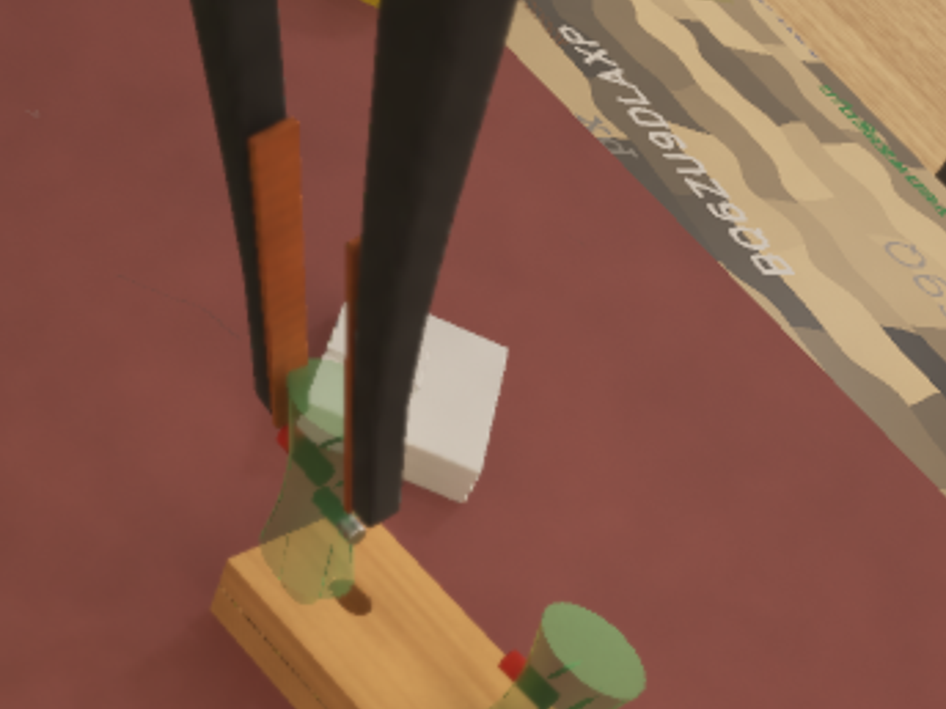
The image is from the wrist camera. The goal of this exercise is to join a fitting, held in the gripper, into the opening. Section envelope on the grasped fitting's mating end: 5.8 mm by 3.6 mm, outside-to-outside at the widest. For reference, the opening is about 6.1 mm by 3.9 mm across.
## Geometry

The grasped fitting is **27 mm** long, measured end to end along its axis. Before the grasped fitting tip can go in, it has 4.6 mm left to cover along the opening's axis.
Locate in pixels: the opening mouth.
(350, 595)
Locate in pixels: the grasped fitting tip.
(300, 588)
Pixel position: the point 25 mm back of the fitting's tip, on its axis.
(338, 413)
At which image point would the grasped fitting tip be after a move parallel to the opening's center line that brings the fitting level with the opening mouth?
(289, 613)
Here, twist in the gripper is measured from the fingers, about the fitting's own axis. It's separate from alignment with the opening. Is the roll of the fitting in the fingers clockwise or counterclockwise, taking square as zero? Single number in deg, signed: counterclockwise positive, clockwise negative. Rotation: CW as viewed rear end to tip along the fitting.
-3
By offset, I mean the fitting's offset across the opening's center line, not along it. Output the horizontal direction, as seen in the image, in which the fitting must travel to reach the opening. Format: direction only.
right
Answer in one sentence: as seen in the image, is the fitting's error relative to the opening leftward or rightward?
Its error is leftward.
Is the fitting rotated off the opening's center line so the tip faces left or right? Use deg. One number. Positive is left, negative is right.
-8
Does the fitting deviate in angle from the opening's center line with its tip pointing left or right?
Right
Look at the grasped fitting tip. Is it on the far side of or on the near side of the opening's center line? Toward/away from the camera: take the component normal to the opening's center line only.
Near side
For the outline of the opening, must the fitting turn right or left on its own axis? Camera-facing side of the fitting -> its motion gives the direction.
Right
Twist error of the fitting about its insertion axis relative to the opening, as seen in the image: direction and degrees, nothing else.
clockwise 7°
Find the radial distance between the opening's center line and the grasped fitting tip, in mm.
9 mm
